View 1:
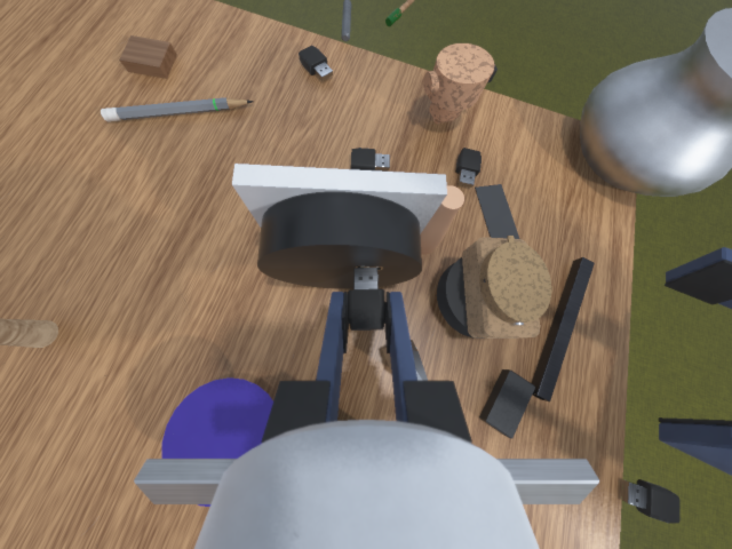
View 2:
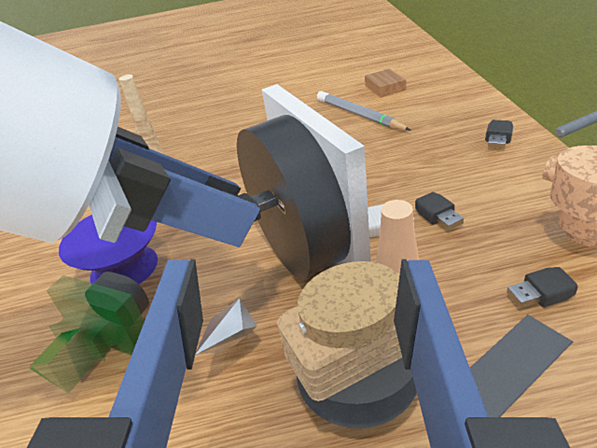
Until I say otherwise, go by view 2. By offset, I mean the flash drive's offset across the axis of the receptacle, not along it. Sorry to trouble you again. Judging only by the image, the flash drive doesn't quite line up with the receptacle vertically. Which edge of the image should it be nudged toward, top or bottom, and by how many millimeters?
Bottom, 4.2 mm
